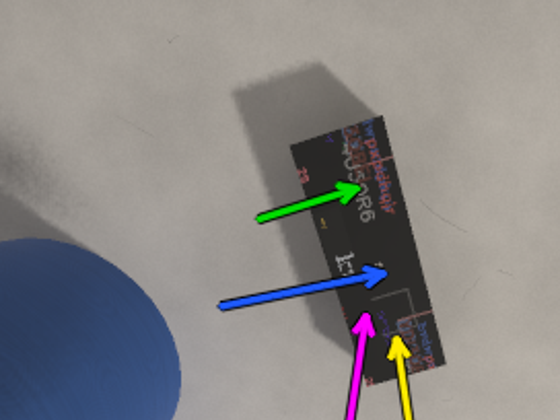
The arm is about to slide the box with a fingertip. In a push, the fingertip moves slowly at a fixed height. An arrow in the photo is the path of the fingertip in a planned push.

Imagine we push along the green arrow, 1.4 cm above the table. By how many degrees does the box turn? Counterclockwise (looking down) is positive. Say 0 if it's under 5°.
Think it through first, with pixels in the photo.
The push goes from [259, 218] to [356, 188].
In the photo, it goes mostly right.
The center of mass is at [375, 259].
The push's line passes above the center of mass.
Pushing right, above the center of mass, turns it clockwise.
Answer: -28
